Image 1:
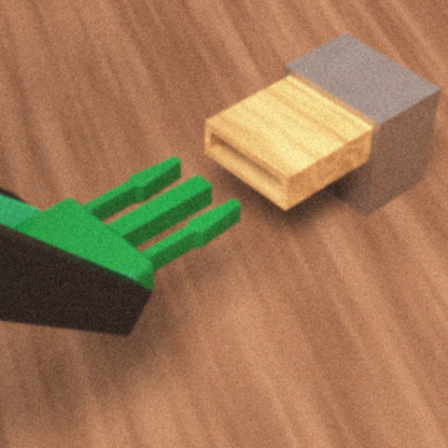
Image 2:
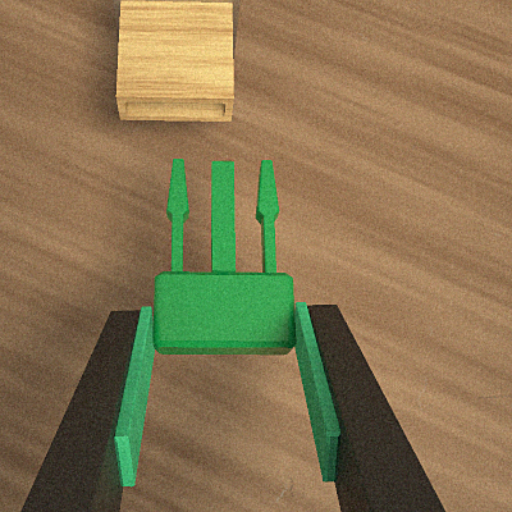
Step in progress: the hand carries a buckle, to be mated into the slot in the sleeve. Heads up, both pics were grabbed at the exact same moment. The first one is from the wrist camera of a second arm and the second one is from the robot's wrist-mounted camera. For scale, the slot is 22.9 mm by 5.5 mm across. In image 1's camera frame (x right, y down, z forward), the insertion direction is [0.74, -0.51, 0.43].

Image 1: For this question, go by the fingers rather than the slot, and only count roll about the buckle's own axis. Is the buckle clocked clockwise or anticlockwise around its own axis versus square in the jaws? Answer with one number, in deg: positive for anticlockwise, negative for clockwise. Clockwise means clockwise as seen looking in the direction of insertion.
-4

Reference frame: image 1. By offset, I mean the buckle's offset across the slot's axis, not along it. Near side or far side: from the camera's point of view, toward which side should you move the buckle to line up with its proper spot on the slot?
Far side
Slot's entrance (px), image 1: x=244, y=165
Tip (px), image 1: x=206, y=188
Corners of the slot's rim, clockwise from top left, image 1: x=210, y=130, x=282, y=180, x=280, y=200, x=209, y=150
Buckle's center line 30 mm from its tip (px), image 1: x=90, y=254
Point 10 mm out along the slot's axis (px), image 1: x=211, y=184
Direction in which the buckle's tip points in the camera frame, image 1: [0.74, -0.51, 0.44]
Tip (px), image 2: x=222, y=165
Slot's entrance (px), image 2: x=175, y=109
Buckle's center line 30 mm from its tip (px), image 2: x=223, y=305
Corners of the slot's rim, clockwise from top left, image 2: x=124, y=101, x=225, y=103, x=224, y=117, x=126, y=115
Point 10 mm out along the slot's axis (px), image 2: x=174, y=147
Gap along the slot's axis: 20.6 mm
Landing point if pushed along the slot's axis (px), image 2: x=221, y=80
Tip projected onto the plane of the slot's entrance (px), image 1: x=279, y=146
